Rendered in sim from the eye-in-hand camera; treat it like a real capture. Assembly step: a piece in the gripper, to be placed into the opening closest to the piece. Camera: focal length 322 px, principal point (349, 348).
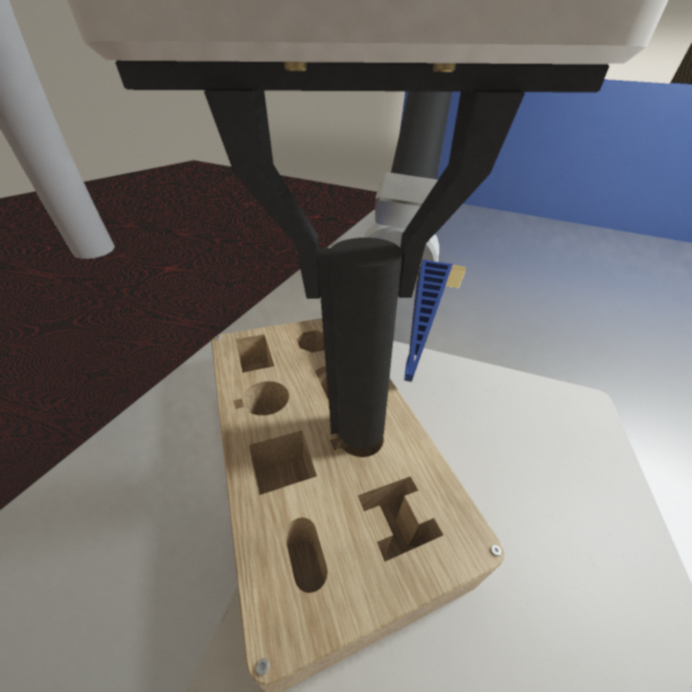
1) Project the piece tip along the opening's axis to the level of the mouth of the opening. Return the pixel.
(361, 431)
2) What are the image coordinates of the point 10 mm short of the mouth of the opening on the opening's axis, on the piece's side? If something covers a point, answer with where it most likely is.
(362, 426)
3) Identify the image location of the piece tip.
(361, 428)
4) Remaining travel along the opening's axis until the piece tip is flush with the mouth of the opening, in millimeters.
3.1 mm
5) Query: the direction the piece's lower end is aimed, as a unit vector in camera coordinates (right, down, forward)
[0.01, 0.77, 0.64]
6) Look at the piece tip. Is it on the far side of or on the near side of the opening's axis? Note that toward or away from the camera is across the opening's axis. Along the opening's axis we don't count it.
Far side
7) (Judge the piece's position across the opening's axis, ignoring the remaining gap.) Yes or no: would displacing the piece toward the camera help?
Yes
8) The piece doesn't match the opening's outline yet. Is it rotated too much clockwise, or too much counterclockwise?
It's rotated too much clockwise.
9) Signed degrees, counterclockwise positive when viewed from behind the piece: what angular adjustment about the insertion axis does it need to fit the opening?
+20
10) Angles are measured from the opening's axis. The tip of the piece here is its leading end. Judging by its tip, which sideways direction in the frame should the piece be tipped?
Left
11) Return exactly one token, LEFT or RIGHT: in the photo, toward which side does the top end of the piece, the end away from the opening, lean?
LEFT
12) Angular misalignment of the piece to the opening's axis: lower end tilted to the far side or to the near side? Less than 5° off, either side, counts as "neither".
neither
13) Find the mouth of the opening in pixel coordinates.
(360, 436)
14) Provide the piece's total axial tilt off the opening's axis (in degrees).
4°
